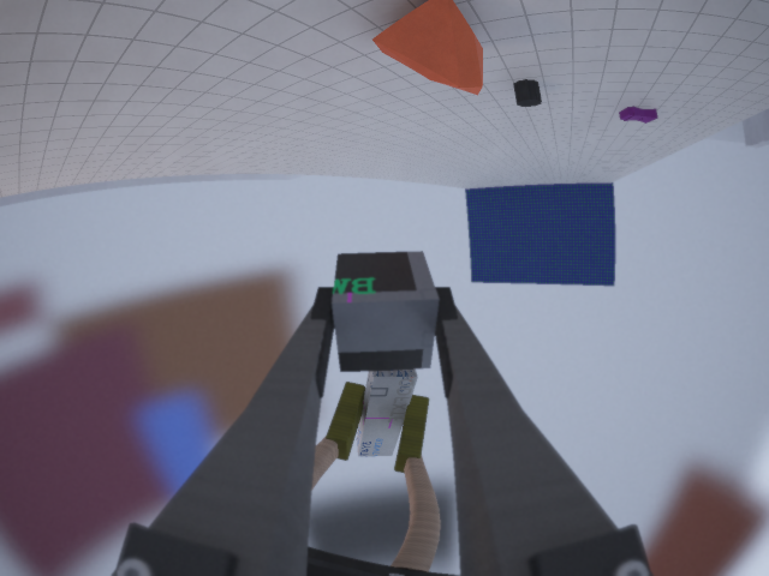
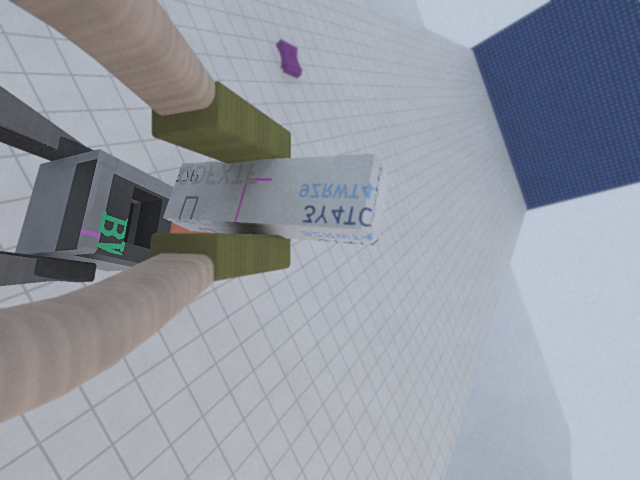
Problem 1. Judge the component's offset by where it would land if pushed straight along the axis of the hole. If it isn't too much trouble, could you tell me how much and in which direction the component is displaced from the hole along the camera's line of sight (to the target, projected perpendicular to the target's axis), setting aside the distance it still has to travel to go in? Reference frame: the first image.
1 mm away from the camera
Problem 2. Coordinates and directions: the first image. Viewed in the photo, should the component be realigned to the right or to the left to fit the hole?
Left
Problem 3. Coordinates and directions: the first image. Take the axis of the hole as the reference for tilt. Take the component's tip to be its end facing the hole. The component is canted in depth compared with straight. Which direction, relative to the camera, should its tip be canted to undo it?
Toward the camera
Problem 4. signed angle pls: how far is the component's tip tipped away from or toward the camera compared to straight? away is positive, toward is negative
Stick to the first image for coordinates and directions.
+3°
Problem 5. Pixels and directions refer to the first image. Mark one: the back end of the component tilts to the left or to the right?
left
